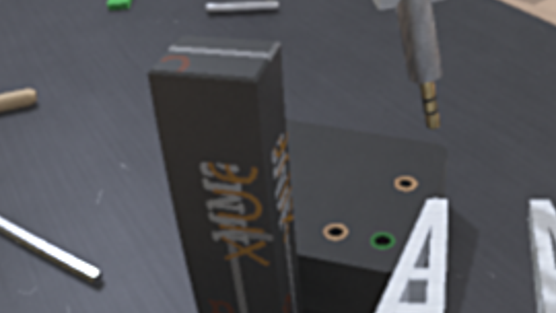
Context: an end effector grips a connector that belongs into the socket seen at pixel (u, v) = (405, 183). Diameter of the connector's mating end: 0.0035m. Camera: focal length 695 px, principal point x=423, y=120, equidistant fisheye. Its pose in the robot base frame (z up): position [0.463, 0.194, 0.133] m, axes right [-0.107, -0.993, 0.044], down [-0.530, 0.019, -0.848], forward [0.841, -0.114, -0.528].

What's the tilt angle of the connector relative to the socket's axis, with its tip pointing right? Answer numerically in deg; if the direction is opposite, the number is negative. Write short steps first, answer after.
Tip at x=433, y=126
30 mm back along its center line: x=414, y=11
If it were straight, that would be at x=440, y=12
The difference has a component of 26.4 px left
At about 4.5 px/mm, that's 26.4 / 4.5 = 5.9 mm
Its top leans asin(5.9 / 30) = 11° that way, so its tip points right
=> 11

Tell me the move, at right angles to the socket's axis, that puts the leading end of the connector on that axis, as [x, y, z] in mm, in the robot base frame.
[8.6, 5.3, 0.0]

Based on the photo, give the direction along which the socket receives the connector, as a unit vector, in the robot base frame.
[0.00, 0.00, -1.00]

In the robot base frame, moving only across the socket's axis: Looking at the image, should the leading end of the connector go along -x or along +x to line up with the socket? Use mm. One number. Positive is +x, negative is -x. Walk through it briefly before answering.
Move right ≈ -6.4 mm, along [-0.13, -0.99, 0.00]
Move farther from the camera ≈ 7.9 mm, along [0.99, -0.13, 0.00]
x: -6.4 × -0.13 + 7.9 × 0.99 = 8.7 mm
=> 8.7

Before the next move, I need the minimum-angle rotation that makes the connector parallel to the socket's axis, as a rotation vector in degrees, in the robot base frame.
[11, -4, 0]

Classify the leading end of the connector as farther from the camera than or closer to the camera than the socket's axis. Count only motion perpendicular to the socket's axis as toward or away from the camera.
closer

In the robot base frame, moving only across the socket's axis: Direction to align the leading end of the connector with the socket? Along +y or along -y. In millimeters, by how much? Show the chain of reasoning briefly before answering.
Move right ≈ -6.4 mm, along [-0.13, -0.99, 0.00]
Move farther from the camera ≈ 7.9 mm, along [0.99, -0.13, 0.00]
y: -6.4 × -0.99 + 7.9 × -0.13 = 5.3 mm
=> +y, 5.3 mm
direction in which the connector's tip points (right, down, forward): [0.15, 0.86, 0.49]
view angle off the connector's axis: 60°
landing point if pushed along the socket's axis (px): x=429, y=202
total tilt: 11°
